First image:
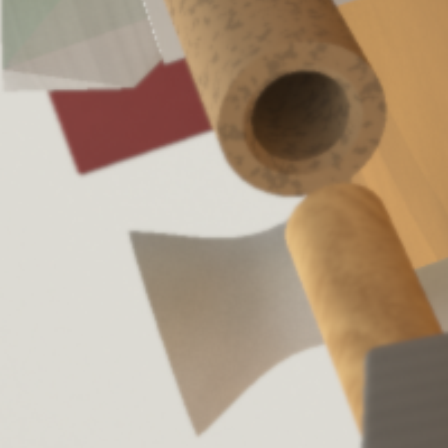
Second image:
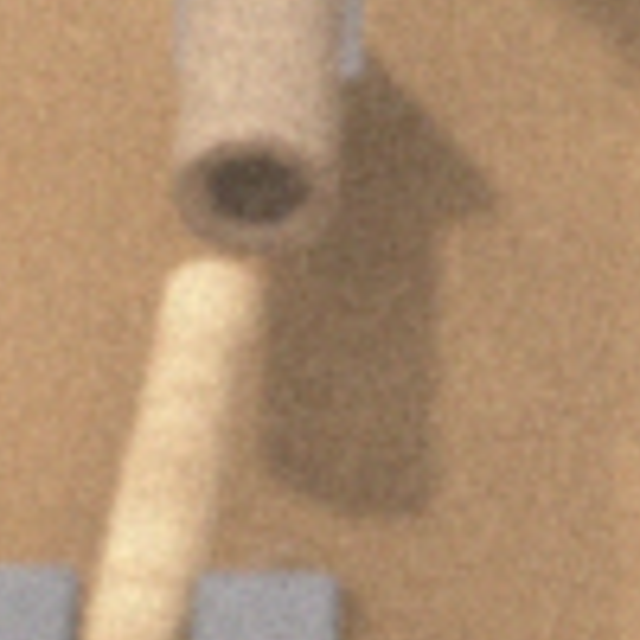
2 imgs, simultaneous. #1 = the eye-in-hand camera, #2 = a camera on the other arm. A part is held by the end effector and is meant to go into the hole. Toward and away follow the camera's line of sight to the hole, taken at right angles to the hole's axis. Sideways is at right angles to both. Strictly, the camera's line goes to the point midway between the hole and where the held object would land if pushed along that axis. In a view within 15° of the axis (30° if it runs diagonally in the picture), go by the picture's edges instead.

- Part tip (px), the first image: (336, 226)
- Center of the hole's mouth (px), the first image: (302, 120)
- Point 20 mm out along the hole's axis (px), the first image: (357, 235)
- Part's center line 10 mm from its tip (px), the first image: (369, 303)
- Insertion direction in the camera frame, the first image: [-0.26, -0.38, 0.89]
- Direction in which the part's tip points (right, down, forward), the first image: [-0.28, -0.48, 0.83]
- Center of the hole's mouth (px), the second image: (255, 198)
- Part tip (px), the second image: (214, 297)
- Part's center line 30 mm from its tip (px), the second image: (155, 561)
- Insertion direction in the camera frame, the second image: [0.06, -0.79, 0.61]
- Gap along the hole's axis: 13.0 mm
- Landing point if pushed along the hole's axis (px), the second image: (221, 190)
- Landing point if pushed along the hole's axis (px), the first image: (302, 153)

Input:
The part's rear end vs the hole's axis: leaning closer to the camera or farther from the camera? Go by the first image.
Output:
Farther

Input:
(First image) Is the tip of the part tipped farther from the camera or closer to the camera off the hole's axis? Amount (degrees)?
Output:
Closer, 6.5°

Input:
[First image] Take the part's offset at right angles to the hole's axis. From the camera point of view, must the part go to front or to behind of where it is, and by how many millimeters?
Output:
To front, 2.8 mm
